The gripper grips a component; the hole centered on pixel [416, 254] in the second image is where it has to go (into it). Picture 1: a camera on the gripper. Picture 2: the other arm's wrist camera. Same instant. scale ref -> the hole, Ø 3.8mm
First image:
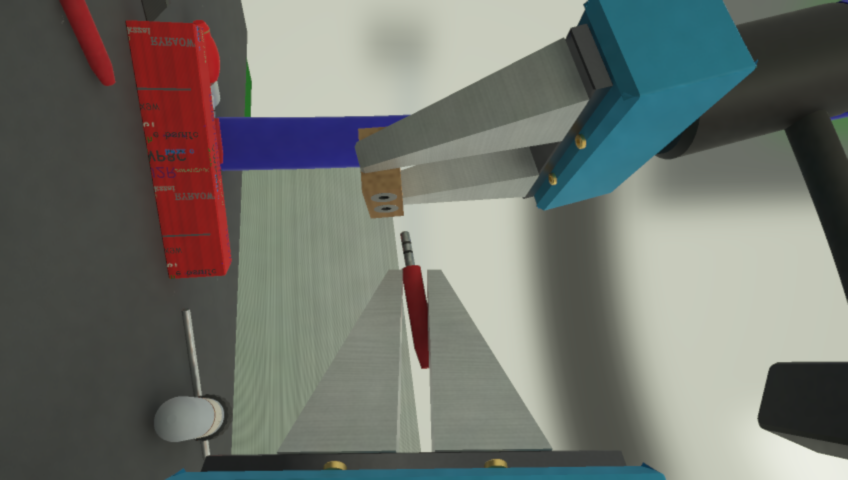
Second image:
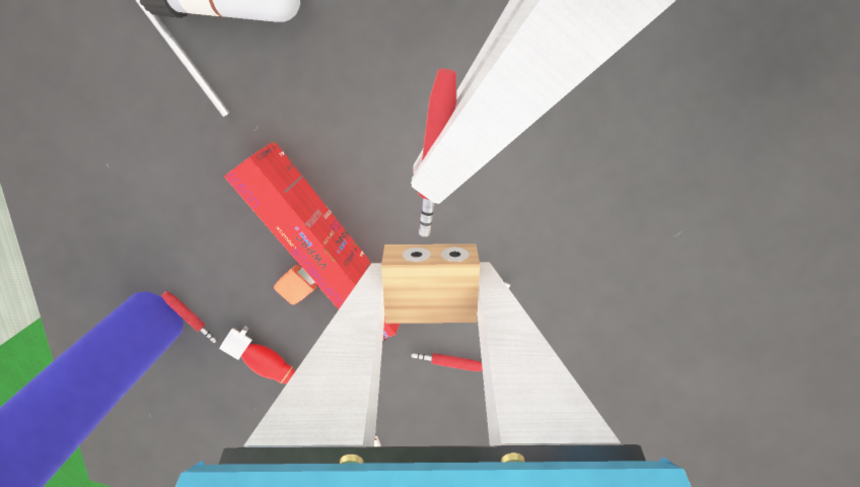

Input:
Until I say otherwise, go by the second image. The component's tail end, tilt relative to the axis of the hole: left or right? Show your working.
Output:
Tip at (424,234)
30 mm back along its center line: (437,141)
If it were straight, that would be at (422,137)
The difference has a component of 14.3 px right
At about 3.7 px/mm, that's 14.3 / 3.7 = 3.9 mm
Its tail end leans asin(3.9 / 30) = 7° that way, so its tip points left
So: Right

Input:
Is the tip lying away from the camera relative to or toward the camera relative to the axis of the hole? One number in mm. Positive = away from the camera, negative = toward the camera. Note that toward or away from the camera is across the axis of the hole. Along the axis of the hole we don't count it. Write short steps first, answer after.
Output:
The second image: tip at (424,234), hole at (416,254)
The first image: tip at (404,232), hole at (386,208)
Let g be the gap along the axis, d the offset away from the second image's camera, and s the offset to the right in the second image
s ≈ 2.5 mm
In the second image it looks 5.9 mm out along the axis: 0.87 g + 0.5 d = 5.9
In the first image it looks 5.9 mm across the axis (right is positive): -1.0 d - 0.07 s = 5.9
Solving: g = 10.3 mm, d = -6.1 mm
So: -6.1

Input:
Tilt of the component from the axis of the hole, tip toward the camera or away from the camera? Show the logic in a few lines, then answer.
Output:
If it were straight, the component would be seen about 62° from end-on
It's seen about 58° from end-on
Its tail end leans 62 - 58 = 4° toward the camera, so its tip points away from the camera
So: Away
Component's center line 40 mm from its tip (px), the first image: (423,342)
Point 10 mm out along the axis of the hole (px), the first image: (388,234)
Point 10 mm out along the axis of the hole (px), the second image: (415,226)
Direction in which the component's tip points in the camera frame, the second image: [-0.12, 0.83, 0.55]
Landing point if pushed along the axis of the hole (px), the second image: (424,264)
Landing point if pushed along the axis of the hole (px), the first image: (402,205)
